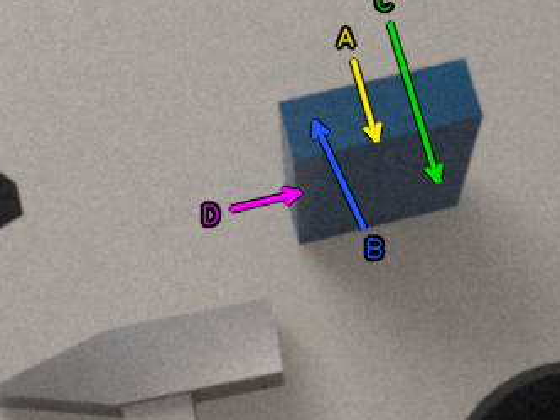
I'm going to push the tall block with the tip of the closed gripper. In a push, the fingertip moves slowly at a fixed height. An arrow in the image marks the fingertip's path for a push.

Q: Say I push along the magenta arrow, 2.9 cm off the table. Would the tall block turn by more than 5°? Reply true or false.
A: false
